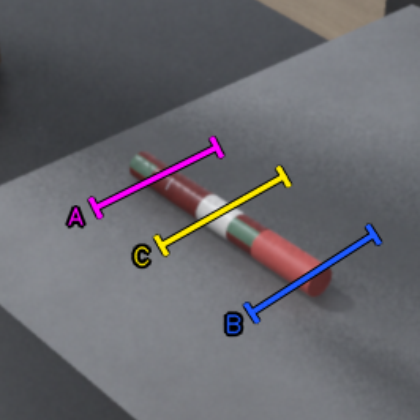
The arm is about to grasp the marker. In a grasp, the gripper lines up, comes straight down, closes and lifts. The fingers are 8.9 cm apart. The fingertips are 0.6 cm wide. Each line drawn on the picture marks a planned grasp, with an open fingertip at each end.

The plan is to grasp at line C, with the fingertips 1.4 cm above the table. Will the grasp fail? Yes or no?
Yes
